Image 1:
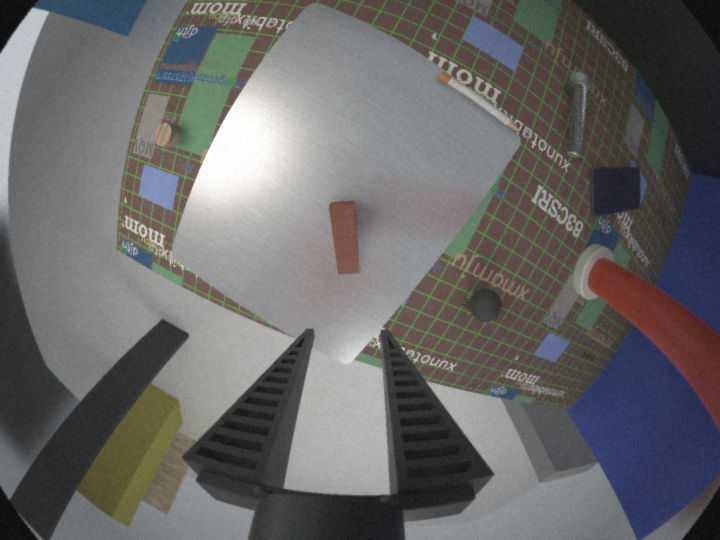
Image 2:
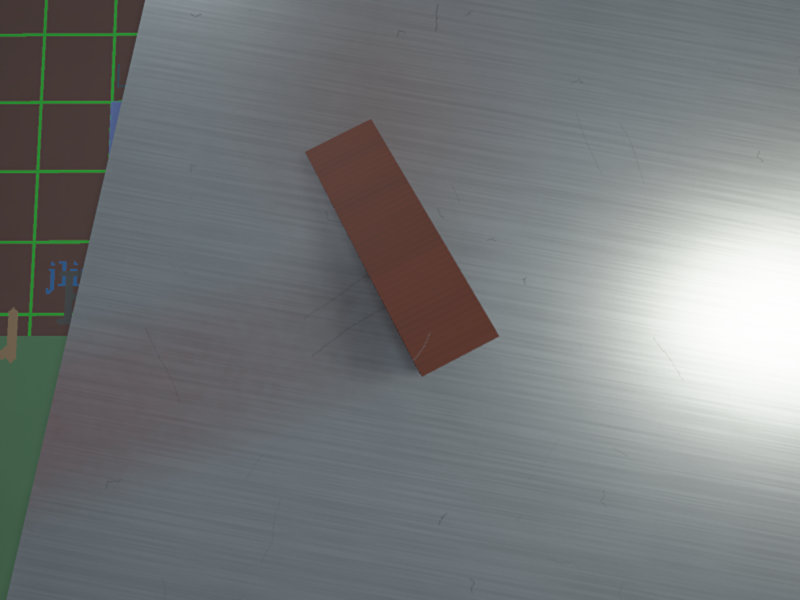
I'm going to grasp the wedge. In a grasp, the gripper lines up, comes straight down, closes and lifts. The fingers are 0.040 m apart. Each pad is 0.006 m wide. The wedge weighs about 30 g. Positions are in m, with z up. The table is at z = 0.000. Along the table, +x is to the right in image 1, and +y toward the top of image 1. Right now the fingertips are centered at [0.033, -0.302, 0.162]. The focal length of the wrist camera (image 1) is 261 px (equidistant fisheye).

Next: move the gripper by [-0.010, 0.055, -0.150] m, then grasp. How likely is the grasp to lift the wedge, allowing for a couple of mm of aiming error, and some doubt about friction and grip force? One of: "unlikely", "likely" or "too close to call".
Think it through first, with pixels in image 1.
Open fingertips: [327, 207] and [364, 207]
Their height above the table: 0.011 m
Way in: clear.
The fingers overlap it by 0.015 m from their tips.
Width at the pads: 0.025 m
Once gripped, the pads press on it head-on.
Weight: about 30 g
Center of mass: [344, 230], 0.026 m horizontally from the middle of where it's gripped
The pads can hold that.
Answer: likely

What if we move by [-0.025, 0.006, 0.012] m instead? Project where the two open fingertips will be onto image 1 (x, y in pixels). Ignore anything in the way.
[269, 332] and [337, 335]

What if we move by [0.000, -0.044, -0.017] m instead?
[323, 366] and [376, 366]

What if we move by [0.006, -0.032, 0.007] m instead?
[325, 378] and [387, 378]

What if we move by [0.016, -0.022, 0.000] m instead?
[342, 360] and [404, 359]

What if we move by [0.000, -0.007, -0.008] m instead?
[317, 333] and [379, 334]

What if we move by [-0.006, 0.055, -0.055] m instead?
[315, 224] and [370, 224]

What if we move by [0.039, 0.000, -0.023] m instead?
[376, 313] and [434, 312]

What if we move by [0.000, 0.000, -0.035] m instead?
[322, 304] and [377, 305]
